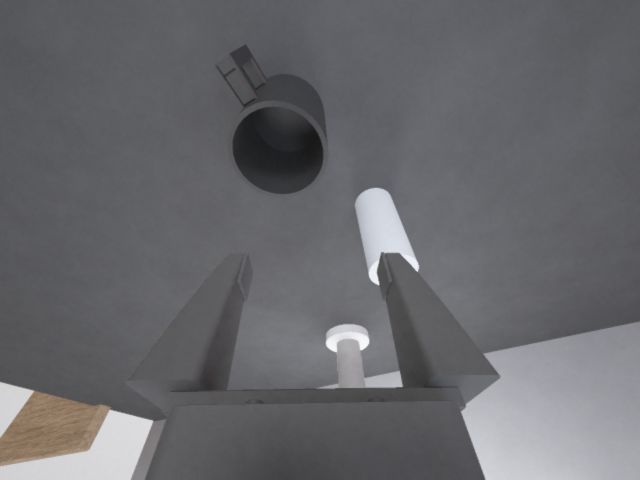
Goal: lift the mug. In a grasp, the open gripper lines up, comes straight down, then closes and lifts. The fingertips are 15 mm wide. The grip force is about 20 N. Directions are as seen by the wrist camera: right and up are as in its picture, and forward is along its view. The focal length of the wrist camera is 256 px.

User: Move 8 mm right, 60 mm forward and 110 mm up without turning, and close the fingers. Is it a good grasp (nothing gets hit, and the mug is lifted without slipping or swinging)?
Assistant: No

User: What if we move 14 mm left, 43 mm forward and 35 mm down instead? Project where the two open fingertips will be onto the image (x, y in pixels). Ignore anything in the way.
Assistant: (247, 309) and (342, 308)

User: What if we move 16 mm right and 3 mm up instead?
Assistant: (284, 256) and (411, 255)

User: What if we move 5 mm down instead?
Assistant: (250, 272) and (378, 271)

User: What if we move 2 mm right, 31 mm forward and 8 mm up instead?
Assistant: (268, 245) and (370, 245)

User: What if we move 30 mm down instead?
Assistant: (251, 323) and (378, 321)

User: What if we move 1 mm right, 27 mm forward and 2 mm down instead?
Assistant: (265, 262) and (369, 261)

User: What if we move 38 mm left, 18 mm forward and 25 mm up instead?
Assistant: (191, 215) and (303, 214)

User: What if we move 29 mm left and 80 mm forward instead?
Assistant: (241, 253) and (319, 253)
